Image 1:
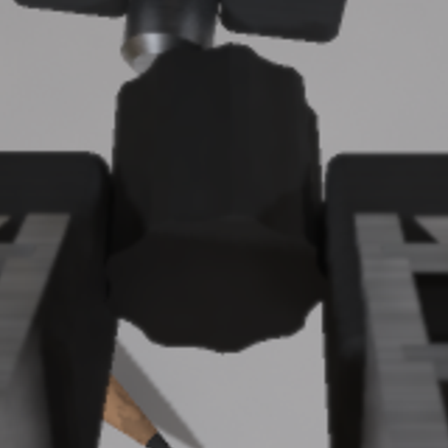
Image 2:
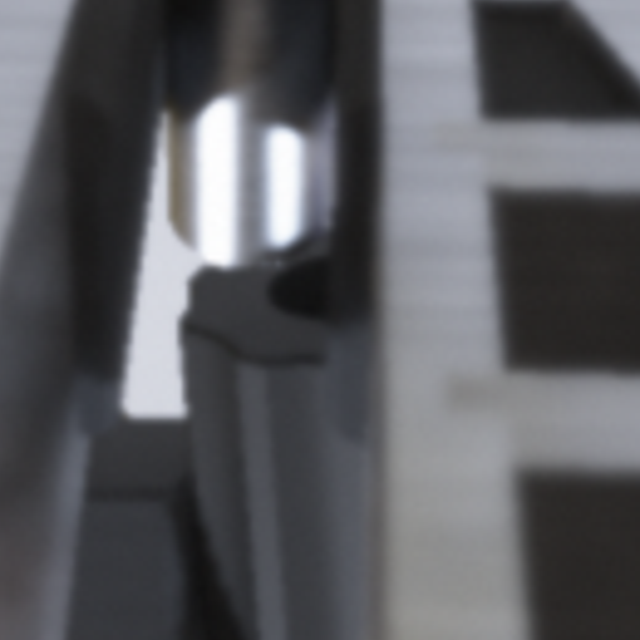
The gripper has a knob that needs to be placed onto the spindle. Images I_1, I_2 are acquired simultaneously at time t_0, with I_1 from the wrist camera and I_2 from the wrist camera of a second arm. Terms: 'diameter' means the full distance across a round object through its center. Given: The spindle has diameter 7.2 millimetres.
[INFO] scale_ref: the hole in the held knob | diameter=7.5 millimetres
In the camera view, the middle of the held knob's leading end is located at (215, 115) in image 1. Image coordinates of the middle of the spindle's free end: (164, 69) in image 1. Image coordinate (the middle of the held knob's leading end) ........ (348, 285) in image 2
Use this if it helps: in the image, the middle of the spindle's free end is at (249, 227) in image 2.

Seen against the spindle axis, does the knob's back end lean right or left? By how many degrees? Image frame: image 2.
5° right
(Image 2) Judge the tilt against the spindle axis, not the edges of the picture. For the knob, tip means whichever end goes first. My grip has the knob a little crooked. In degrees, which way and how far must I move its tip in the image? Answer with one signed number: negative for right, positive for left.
-5°
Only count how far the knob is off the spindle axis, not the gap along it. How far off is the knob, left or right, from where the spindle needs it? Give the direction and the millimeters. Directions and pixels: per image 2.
4 mm right
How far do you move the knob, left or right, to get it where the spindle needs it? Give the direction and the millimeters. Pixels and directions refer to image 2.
4 mm left
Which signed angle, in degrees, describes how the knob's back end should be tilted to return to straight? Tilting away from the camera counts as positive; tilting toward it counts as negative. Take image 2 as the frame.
+18°
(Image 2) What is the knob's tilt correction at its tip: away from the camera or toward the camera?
The tip needs 18° toward the camera.
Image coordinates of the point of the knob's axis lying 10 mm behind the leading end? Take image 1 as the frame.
(216, 213)
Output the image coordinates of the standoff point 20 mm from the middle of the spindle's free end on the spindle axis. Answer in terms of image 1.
(127, 312)
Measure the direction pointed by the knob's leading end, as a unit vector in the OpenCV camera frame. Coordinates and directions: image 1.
[-0.04, -0.73, 0.68]
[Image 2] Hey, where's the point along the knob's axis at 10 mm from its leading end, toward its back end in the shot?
(363, 489)
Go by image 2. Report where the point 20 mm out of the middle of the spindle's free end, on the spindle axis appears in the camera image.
(246, 544)
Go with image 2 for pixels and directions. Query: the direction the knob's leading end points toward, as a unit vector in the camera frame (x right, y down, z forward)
[-0.07, -0.98, -0.20]
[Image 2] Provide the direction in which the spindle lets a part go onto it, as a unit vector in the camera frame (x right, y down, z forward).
[0.03, -0.87, -0.50]
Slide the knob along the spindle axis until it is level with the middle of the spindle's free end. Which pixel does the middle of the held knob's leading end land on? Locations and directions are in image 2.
(350, 227)
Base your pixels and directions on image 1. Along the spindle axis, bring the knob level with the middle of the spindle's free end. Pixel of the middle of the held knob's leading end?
(220, 77)
